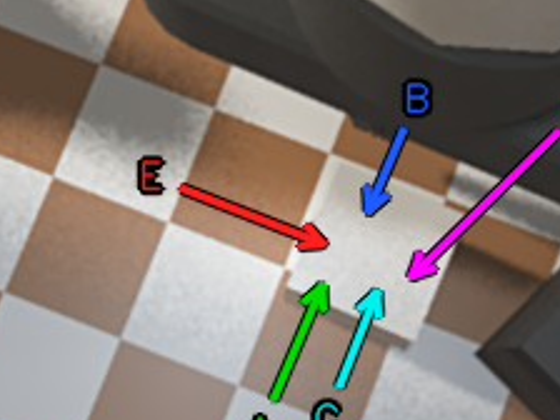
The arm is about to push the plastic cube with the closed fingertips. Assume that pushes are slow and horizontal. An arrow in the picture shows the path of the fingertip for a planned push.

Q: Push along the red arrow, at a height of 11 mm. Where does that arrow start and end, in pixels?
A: From (182, 188) to (323, 243)

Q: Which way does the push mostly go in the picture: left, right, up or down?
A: right

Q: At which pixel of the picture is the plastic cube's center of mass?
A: (370, 258)

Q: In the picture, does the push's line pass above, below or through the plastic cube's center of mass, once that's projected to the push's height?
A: Through it

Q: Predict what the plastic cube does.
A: It slides along with almost no turn.
